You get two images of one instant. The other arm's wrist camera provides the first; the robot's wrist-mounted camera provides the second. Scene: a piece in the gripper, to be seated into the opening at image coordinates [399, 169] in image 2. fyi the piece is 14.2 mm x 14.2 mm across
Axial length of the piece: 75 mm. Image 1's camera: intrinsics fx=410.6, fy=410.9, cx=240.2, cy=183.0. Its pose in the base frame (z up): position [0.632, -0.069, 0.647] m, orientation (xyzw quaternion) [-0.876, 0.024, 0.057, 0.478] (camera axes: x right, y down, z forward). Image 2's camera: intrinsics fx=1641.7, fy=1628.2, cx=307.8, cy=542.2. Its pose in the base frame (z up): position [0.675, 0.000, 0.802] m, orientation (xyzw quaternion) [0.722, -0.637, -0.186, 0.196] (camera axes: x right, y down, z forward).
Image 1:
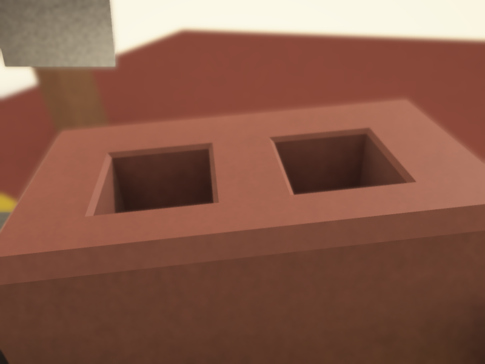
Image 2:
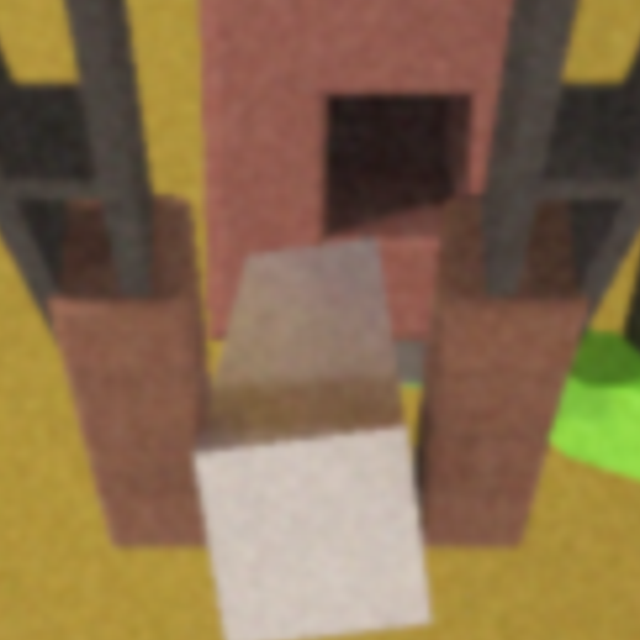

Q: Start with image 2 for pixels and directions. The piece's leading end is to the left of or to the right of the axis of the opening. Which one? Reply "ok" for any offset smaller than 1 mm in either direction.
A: left
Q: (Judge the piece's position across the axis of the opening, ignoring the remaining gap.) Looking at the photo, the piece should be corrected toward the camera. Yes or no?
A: Yes
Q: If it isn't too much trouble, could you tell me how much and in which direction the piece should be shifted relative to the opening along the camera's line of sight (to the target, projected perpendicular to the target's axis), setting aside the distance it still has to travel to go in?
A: 10 mm toward the camera
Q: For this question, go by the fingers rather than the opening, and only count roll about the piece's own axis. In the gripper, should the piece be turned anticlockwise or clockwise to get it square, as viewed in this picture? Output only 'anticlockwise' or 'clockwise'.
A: clockwise
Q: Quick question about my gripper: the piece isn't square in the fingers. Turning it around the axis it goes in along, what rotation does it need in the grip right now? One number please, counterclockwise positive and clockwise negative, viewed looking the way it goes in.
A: -8.0°
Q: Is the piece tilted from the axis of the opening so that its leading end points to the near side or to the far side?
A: far side
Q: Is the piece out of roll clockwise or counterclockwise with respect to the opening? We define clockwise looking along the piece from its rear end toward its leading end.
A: counterclockwise
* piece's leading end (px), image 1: (67, 53)
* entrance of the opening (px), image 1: (156, 174)
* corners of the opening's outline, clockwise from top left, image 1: (110, 154), (208, 145), (213, 200), (91, 212)
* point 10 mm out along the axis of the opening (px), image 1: (145, 115)
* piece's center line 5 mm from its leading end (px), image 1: (61, 18)
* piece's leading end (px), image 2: (320, 309)
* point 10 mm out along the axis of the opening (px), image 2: (402, 192)
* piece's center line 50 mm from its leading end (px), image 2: (317, 437)
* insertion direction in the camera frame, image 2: [0.01, -0.46, 0.89]
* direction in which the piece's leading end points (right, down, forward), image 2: [0.01, -0.34, 0.94]
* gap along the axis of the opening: 17 mm
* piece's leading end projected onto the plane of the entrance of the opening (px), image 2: (320, 262)
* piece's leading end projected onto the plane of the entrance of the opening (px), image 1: (95, 154)
